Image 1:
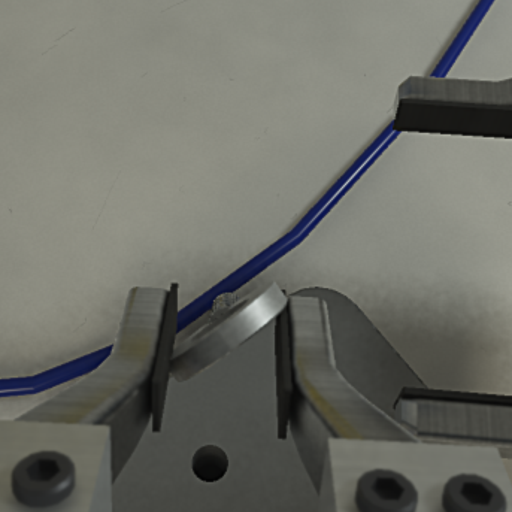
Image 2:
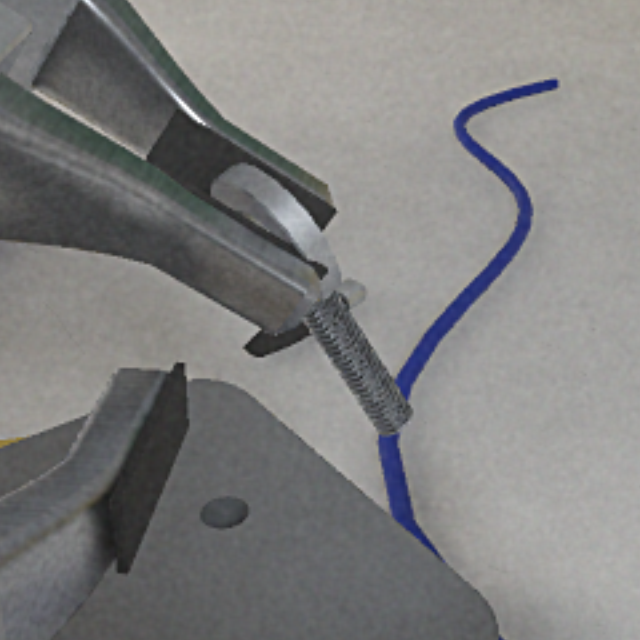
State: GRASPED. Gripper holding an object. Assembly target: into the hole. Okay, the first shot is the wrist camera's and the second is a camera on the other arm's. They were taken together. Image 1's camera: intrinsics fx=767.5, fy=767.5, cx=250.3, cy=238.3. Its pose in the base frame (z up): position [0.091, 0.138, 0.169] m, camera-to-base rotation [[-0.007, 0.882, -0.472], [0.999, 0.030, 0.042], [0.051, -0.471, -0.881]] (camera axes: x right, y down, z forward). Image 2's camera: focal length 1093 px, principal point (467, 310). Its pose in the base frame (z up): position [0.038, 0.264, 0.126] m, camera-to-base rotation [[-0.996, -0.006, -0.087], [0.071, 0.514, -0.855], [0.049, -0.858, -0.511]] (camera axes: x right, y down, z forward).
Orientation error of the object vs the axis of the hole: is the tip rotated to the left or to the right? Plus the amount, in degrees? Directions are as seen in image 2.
Right, 29°
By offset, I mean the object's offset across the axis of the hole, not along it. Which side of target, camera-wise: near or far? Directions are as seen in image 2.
Near.
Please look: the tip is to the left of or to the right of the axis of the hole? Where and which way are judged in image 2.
Right
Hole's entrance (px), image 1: (210, 463)
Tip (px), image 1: (228, 307)
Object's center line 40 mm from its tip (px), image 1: (225, 338)
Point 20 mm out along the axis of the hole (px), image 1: (210, 438)
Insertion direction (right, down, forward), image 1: [-0.05, 0.47, 0.88]
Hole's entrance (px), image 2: (224, 512)
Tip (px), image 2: (396, 422)
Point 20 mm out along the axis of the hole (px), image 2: (215, 402)
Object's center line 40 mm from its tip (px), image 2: (242, 188)
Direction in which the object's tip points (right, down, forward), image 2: [0.44, 0.76, 0.47]
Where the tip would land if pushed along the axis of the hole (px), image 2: (394, 522)
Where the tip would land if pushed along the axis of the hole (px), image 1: (225, 342)
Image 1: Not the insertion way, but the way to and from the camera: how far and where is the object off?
25 mm too far from the camera
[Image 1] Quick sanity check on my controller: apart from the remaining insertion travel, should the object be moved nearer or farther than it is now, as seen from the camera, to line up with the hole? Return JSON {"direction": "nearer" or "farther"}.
{"direction": "nearer"}
